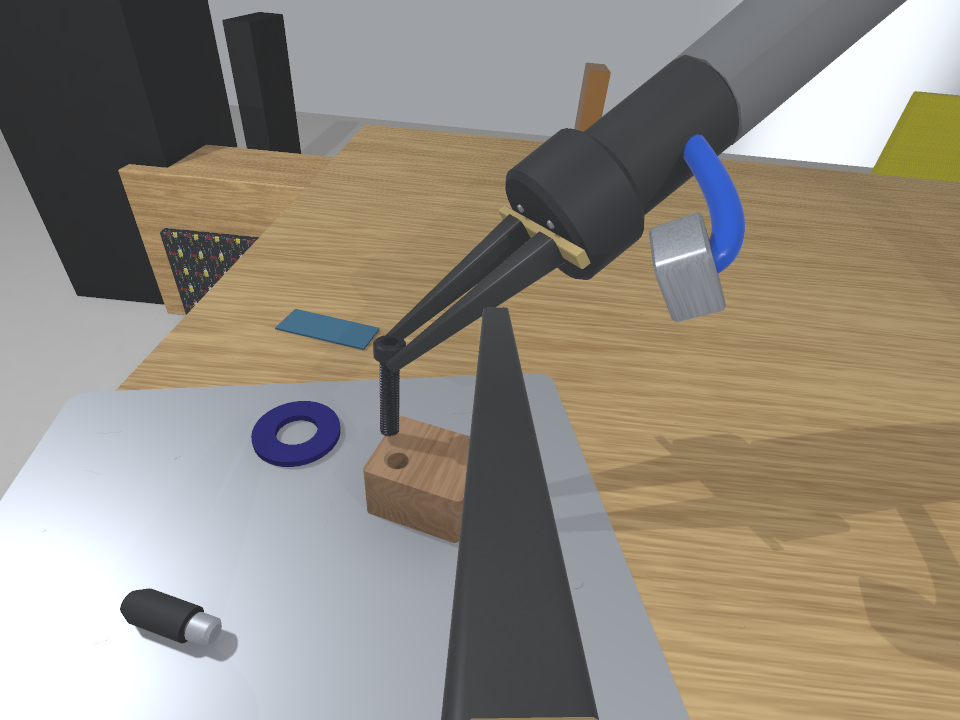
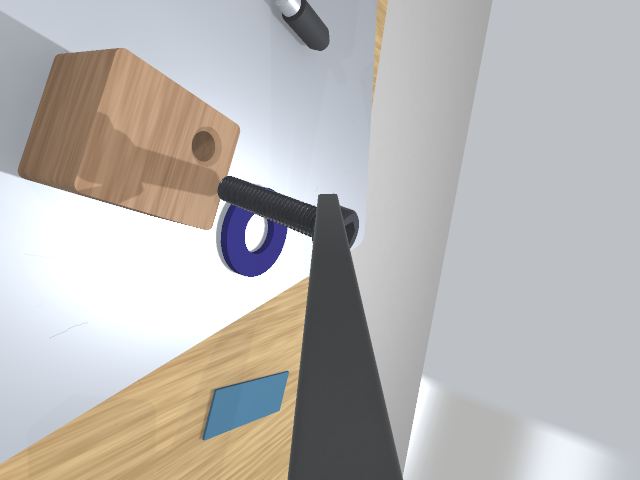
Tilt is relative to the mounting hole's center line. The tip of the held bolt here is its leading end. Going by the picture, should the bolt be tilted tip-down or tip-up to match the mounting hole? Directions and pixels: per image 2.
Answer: tip-down
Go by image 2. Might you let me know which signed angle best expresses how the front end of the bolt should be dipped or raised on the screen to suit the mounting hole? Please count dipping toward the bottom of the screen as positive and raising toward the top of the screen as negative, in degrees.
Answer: +8°
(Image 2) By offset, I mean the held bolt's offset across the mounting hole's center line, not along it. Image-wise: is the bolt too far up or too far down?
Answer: Too far down
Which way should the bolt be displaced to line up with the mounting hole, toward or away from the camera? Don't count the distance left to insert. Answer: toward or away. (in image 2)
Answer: toward
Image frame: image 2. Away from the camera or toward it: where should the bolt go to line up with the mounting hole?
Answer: Toward it
